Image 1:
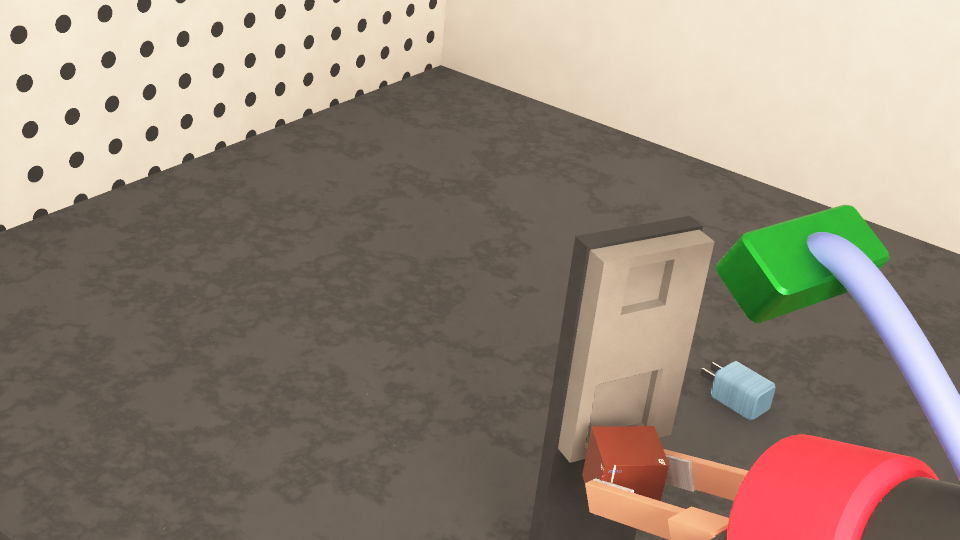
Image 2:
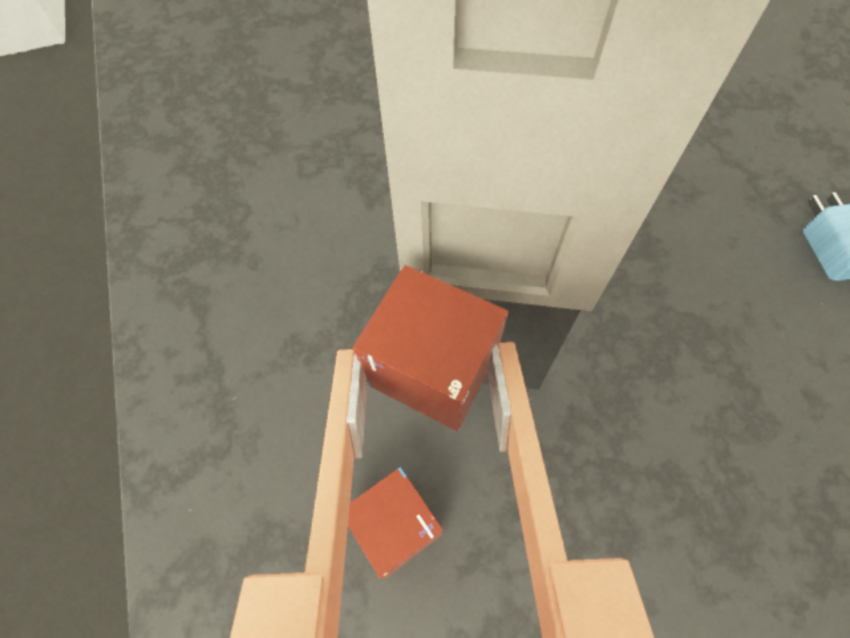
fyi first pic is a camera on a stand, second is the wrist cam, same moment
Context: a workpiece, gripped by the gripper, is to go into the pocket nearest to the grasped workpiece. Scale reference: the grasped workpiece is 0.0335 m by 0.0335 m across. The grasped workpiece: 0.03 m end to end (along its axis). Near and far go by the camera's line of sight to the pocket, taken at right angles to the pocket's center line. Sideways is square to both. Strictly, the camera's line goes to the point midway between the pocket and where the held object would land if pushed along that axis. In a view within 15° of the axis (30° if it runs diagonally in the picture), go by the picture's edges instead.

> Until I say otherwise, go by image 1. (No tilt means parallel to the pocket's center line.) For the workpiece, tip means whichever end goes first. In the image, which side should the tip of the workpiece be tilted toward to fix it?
Left
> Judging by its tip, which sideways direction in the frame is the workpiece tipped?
Right
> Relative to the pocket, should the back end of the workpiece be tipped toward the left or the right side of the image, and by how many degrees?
Toward the right side, 16 degrees
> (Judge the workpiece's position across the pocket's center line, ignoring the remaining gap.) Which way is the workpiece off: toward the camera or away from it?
Away from the camera, 5.7 mm.
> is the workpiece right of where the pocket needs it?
no
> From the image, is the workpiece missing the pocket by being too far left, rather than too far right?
Yes
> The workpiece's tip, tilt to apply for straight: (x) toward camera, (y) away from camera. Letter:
x
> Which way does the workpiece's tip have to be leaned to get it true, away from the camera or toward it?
Toward
